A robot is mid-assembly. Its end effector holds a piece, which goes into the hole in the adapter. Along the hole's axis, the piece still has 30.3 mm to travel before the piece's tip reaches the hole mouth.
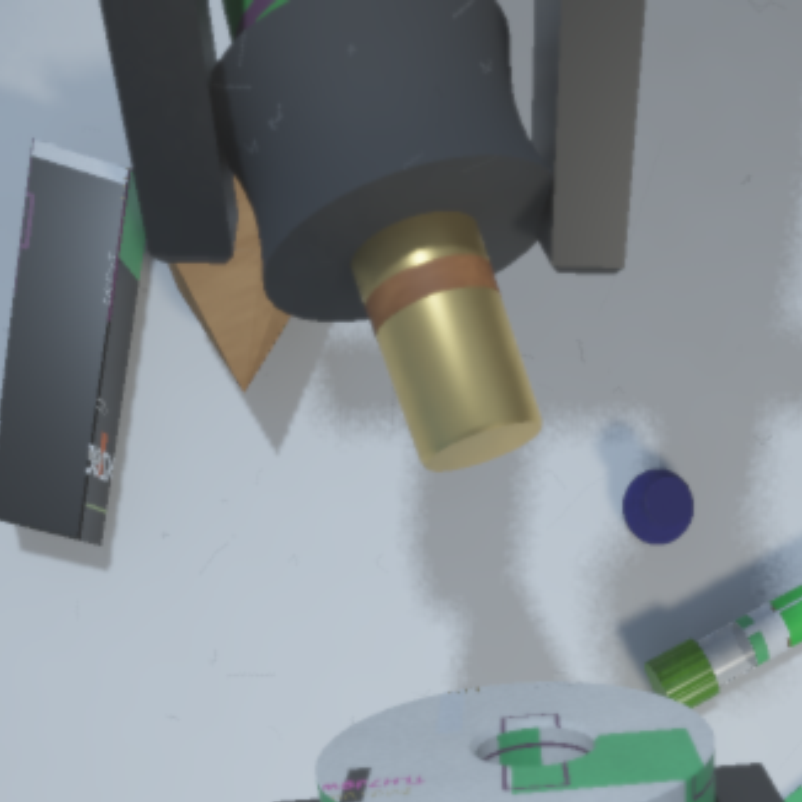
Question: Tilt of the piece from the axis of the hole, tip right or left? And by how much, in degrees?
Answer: right, 15°
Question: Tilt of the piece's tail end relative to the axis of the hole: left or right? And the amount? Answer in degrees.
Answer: left, 15°
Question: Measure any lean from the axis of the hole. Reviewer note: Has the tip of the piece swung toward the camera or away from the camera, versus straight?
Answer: The tip has swung 19° toward the camera.
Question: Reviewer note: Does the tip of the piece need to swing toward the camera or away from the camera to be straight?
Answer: The tip needs to swing 19° away from the camera.
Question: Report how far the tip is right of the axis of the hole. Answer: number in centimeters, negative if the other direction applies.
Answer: -0.3
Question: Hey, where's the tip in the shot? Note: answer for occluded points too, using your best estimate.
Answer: x=483, y=447
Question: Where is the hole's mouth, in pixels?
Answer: x=534, y=741
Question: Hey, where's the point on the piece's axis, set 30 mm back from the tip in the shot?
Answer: x=370, y=120
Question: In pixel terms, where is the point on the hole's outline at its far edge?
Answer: x=532, y=721
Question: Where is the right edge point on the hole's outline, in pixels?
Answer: x=594, y=736
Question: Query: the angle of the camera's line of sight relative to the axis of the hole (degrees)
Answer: 70°
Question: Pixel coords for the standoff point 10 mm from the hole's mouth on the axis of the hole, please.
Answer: x=527, y=652
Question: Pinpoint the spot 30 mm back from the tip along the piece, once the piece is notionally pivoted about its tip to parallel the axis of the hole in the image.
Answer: x=446, y=62
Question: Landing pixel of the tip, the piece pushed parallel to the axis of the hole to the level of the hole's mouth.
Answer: x=511, y=743
